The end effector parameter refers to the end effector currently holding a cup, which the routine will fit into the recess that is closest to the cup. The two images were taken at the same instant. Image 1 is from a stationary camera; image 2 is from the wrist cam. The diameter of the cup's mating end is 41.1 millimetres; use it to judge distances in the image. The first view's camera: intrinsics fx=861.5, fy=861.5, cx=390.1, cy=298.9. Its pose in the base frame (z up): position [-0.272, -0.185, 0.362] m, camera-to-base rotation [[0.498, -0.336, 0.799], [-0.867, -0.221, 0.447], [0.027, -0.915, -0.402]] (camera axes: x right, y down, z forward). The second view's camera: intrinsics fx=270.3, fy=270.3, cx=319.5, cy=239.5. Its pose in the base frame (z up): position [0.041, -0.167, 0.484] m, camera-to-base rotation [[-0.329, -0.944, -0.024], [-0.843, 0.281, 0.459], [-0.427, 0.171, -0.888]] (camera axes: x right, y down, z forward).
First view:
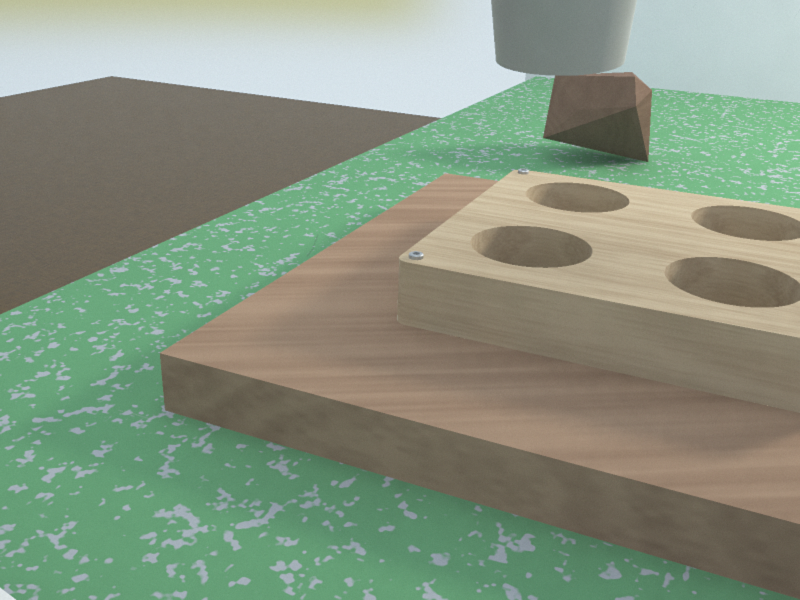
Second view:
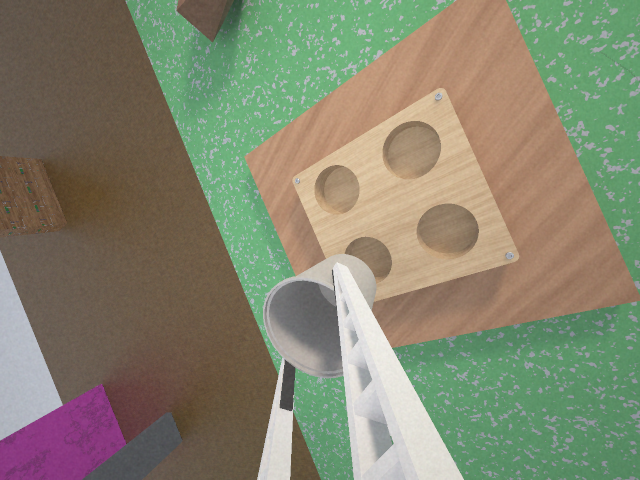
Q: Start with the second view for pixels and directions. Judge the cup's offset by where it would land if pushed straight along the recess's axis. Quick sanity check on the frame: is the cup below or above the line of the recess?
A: Above

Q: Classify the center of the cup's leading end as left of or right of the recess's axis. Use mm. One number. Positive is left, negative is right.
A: -3.5

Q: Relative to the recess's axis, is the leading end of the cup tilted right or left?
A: Left

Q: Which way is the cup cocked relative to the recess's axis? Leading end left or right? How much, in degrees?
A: 2 deg left
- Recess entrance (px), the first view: (530, 245)
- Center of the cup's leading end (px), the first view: (559, 59)
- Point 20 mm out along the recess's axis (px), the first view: (536, 191)
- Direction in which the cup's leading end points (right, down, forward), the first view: [0.04, 0.88, 0.48]
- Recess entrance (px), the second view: (367, 260)
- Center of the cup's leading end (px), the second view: (345, 283)
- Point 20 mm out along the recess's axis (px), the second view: (360, 266)
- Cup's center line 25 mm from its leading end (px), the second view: (332, 301)
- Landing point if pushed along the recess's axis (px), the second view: (370, 260)
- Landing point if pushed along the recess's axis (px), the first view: (540, 247)

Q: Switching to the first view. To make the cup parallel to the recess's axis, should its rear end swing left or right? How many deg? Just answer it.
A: 3 deg right

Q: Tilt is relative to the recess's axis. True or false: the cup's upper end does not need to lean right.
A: false
